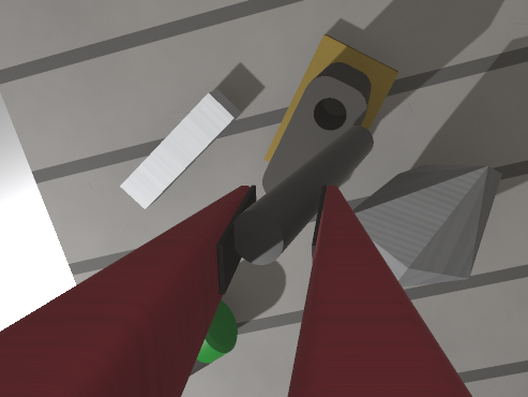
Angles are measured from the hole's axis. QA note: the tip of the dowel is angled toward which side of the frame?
Right
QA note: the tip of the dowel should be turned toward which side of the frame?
Left
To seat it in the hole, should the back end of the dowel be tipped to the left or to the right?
right
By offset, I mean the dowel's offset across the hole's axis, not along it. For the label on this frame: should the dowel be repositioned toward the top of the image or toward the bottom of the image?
Top
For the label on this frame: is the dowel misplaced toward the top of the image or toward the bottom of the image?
Bottom
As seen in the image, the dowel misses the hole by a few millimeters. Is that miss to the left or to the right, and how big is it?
To the right, 11 mm
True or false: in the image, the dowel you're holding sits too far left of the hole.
False
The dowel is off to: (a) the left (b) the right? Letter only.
b
